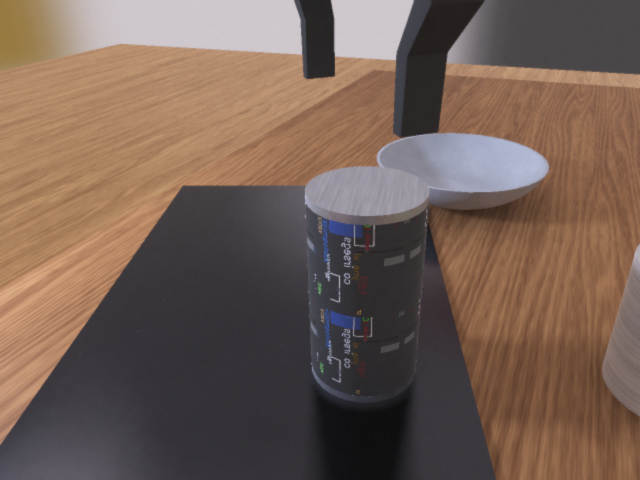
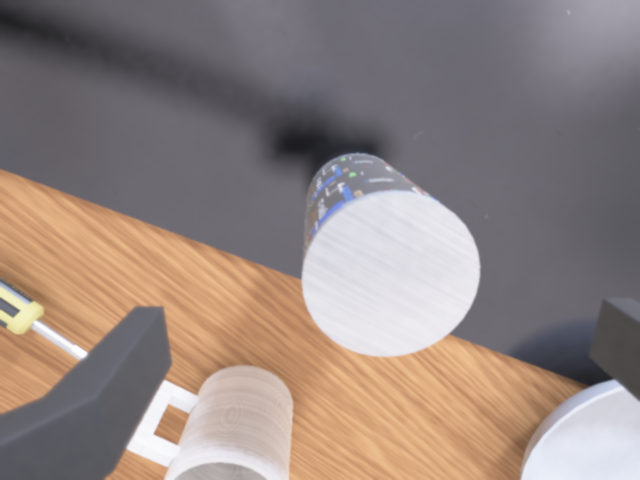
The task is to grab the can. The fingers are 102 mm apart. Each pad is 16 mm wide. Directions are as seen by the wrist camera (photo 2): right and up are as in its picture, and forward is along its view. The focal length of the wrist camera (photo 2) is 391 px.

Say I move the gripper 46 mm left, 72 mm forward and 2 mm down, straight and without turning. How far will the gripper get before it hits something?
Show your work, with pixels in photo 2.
Path of the gripper's tip: (383, 332) to (247, 296)
Height above the table: 173 mm to 105 mm
After 64 mm, a finger hits the can at (405, 281).
Answer: About 64 mm
